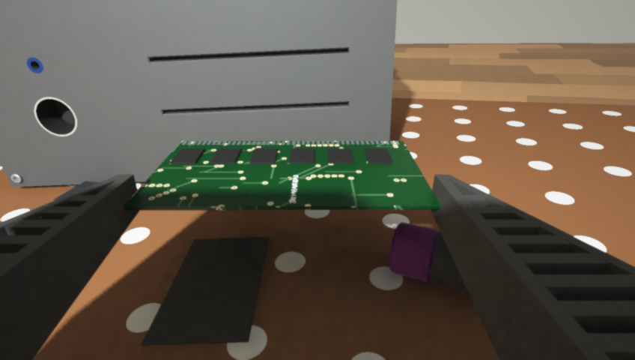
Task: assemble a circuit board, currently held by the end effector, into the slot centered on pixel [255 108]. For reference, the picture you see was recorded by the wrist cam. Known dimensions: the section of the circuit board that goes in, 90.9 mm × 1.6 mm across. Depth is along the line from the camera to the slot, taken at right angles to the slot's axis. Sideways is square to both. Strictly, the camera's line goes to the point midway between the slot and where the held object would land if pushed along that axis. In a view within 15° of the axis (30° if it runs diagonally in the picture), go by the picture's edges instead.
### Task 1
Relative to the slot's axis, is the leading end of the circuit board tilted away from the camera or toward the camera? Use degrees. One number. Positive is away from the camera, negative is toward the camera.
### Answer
0

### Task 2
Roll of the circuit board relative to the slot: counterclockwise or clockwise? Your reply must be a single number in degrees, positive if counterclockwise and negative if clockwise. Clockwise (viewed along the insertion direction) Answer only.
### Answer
-3

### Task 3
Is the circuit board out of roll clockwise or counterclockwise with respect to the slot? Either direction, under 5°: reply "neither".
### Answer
neither

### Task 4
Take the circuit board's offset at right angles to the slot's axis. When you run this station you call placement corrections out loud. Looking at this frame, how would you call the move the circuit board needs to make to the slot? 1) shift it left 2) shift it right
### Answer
1

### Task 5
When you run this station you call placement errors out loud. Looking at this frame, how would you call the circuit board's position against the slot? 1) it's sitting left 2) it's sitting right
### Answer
2

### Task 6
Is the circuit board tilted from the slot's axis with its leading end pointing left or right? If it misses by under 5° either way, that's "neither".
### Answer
neither

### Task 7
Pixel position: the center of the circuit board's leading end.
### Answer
[292, 142]

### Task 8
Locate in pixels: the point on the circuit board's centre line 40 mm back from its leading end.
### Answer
[285, 191]

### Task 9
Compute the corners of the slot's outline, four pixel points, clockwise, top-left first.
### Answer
[165, 110], [344, 102], [344, 106], [166, 114]

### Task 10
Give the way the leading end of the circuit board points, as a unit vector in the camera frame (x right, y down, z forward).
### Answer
[-0.01, -0.47, 0.88]

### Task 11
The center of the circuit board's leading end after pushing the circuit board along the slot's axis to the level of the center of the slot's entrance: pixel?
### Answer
[296, 117]

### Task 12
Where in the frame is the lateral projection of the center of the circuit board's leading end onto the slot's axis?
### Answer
[242, 131]

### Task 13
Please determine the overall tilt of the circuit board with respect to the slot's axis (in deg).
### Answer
1°
